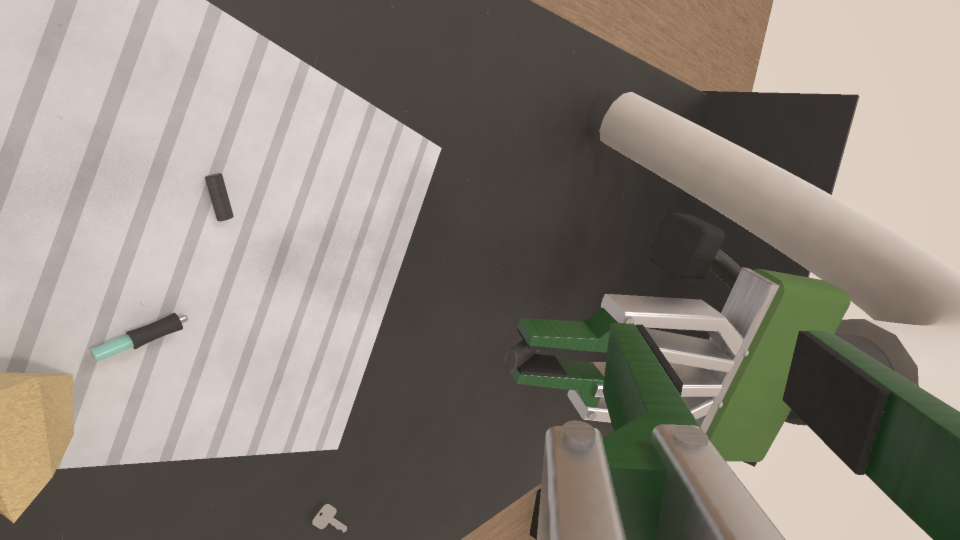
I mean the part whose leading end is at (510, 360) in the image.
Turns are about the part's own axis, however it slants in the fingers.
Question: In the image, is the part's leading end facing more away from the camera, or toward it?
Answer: toward
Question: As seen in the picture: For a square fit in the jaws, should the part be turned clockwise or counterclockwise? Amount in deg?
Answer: clockwise, 8°
